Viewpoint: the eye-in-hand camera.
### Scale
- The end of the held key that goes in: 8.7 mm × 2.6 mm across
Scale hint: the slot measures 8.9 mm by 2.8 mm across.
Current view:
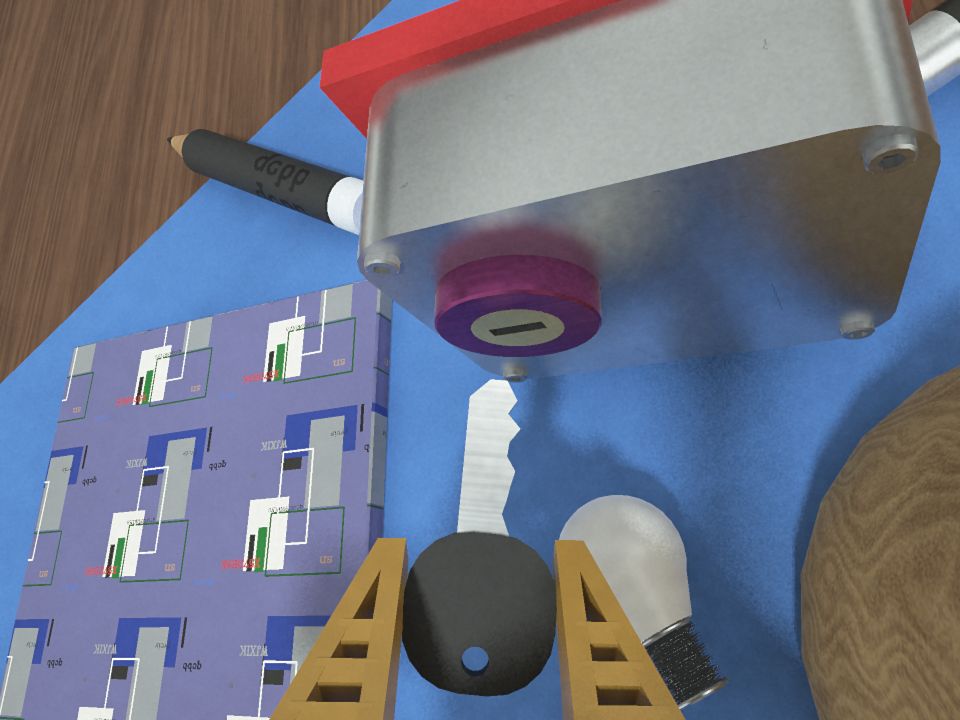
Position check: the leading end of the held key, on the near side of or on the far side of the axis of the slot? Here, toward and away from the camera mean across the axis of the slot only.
Far side
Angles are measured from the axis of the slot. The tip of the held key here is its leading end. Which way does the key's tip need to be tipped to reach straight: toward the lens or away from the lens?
Away from the lens, by 7°.
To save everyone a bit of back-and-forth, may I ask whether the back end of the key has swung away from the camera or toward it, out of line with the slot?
Away
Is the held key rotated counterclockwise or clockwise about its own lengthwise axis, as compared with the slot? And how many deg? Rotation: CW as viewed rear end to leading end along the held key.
Clockwise, 24 degrees
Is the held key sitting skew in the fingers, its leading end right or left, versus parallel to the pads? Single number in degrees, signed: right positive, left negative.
4
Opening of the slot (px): (517, 328)
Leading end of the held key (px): (498, 381)
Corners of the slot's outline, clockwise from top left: (488, 329), (541, 321), (547, 327), (495, 336)
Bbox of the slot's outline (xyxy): [488, 321, 547, 336]
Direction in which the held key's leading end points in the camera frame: [0.09, -0.97, 0.21]
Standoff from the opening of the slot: 8 mm
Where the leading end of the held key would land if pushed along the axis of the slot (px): (499, 337)
